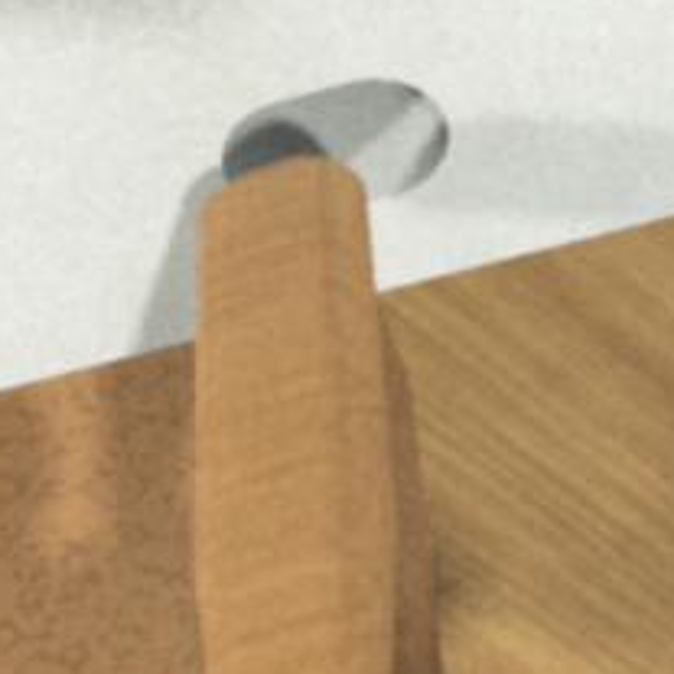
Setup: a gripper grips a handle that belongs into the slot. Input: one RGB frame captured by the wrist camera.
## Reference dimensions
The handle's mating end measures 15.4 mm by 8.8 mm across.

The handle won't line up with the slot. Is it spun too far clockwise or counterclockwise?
It's spun 3.3° too far counterclockwise.

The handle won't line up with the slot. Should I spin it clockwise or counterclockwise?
Spin it 3.3° clockwise.

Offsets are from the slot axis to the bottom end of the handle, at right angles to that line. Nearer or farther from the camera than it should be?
nearer

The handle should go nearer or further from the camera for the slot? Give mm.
Further, 1.5 mm.

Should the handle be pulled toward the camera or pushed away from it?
pushed

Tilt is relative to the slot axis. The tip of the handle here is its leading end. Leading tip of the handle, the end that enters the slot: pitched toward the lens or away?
Away

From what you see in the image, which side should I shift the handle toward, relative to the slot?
The right
